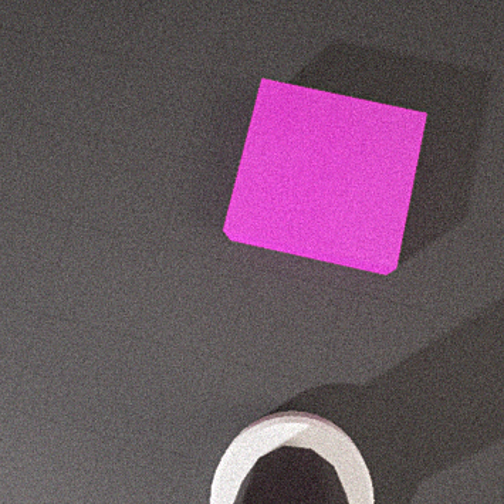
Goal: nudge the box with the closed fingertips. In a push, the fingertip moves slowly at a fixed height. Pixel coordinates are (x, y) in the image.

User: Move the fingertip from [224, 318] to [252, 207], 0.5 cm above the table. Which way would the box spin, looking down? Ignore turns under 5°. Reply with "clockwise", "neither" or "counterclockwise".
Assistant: clockwise

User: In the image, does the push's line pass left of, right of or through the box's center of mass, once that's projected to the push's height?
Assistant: Left of it

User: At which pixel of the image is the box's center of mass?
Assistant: [325, 178]

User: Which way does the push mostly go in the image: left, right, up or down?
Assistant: up
